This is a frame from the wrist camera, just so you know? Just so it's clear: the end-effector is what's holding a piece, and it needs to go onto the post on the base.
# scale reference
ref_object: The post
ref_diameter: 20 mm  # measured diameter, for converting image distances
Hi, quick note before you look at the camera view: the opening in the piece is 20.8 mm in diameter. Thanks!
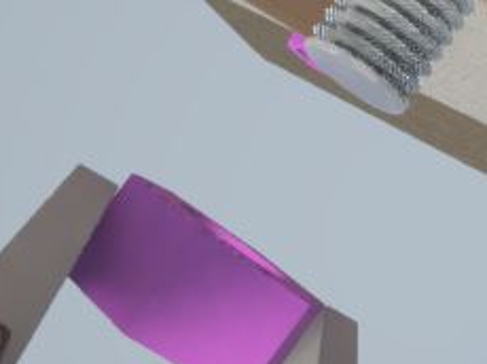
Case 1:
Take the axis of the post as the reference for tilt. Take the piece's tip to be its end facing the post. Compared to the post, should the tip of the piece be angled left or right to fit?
Left.
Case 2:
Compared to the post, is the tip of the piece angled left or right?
Right.
